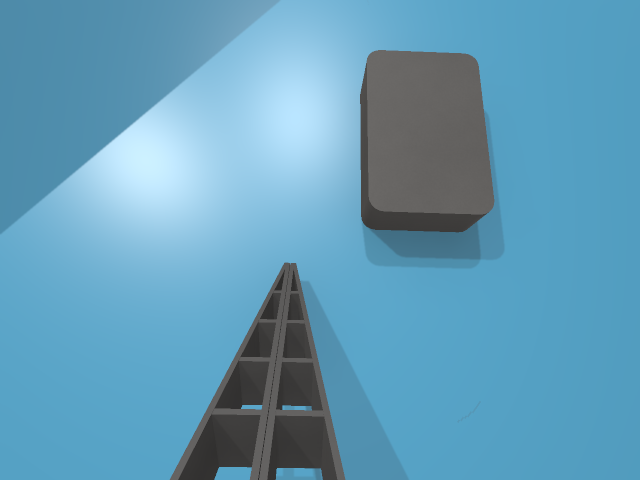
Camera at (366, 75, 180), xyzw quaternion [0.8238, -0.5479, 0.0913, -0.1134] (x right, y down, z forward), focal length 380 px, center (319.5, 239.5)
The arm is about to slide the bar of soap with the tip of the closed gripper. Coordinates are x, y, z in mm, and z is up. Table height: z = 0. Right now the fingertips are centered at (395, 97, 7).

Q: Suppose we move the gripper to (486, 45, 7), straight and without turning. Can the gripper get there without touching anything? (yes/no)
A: no
